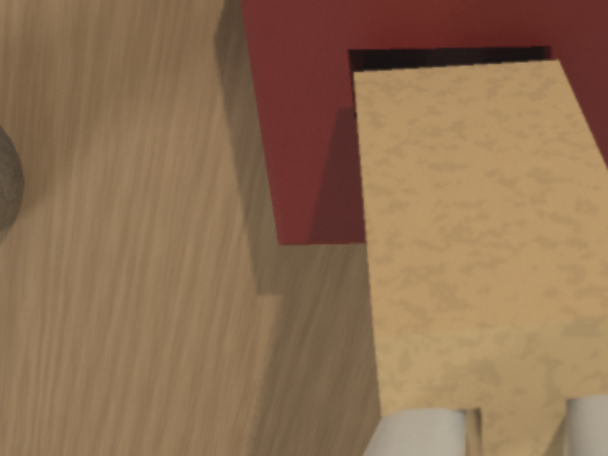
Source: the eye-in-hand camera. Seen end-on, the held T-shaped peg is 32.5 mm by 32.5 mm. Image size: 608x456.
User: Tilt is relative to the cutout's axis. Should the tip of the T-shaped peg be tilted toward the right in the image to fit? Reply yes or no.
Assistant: yes
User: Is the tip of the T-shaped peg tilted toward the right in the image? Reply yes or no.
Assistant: no
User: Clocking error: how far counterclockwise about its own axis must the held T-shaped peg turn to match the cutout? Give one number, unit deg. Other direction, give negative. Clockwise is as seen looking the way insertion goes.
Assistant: 0.3
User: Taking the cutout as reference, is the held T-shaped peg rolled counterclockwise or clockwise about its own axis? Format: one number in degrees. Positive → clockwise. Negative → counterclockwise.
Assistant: 0.3
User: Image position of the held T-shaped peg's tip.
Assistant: (460, 158)
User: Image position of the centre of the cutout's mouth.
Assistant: (453, 139)
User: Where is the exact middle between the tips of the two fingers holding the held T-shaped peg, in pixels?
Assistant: (514, 365)
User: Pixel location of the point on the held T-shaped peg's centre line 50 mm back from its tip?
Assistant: (501, 337)
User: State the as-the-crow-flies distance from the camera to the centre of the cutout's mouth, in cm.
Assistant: 19.4 cm
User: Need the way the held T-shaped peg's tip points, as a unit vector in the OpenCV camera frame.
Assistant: [-0.15, -0.59, 0.79]
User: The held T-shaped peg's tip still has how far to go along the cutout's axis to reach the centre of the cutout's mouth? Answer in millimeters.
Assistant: 7.7 mm
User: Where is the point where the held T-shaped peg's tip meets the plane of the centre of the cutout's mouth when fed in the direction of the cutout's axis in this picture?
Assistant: (460, 136)
